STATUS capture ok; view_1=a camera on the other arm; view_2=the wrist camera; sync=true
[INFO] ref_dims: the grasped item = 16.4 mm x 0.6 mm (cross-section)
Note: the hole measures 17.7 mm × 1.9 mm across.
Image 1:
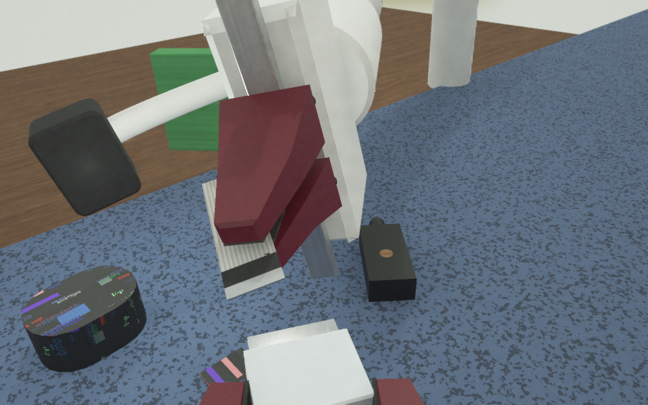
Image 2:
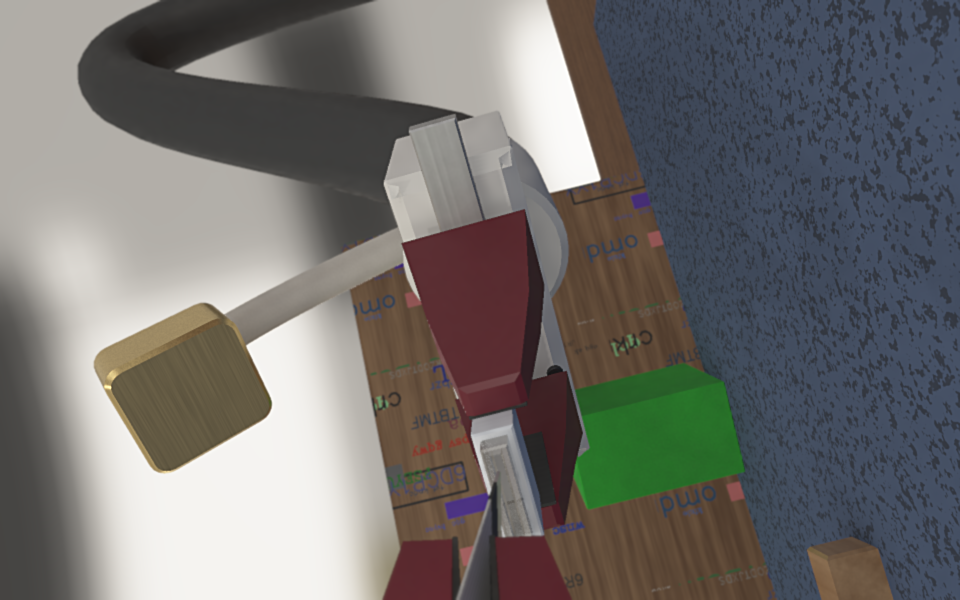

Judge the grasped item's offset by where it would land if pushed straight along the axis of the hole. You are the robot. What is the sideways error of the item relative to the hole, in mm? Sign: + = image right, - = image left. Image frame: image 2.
-2 mm

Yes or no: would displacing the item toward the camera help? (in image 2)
No

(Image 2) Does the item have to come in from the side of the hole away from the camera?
No

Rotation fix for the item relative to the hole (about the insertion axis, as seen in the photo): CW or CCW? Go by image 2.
CCW

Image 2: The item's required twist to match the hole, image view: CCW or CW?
CCW

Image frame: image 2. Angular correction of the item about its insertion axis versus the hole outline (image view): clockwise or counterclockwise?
counterclockwise

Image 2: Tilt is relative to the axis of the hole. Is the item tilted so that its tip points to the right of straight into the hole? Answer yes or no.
yes
